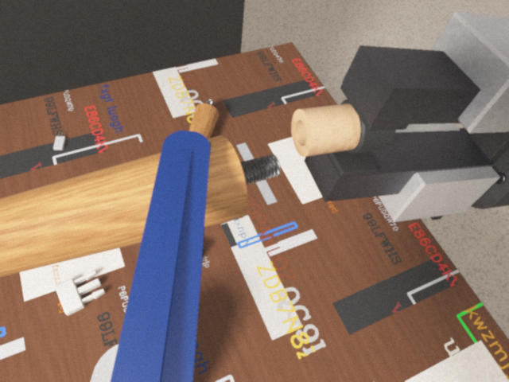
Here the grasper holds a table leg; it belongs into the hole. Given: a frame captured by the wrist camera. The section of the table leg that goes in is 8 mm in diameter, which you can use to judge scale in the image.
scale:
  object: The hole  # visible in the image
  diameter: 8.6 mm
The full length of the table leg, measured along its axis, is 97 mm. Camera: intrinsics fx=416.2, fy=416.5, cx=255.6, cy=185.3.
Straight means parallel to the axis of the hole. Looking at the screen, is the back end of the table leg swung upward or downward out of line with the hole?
downward

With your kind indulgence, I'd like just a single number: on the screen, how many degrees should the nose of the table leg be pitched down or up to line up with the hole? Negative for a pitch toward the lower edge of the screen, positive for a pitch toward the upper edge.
-5.3°

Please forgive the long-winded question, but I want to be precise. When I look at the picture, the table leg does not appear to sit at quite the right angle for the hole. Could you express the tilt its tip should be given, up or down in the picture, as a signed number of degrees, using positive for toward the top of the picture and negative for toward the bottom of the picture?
-5.3°

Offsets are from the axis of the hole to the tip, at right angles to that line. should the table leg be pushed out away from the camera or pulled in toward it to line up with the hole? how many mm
pulled in toward the camera, 3.3 mm

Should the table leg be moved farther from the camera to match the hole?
No

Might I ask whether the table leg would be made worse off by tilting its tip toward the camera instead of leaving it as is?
No

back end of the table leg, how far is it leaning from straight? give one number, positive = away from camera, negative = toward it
-4.8°

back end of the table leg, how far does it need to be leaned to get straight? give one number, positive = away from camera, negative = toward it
+4.8°

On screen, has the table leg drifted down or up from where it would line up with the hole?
Down
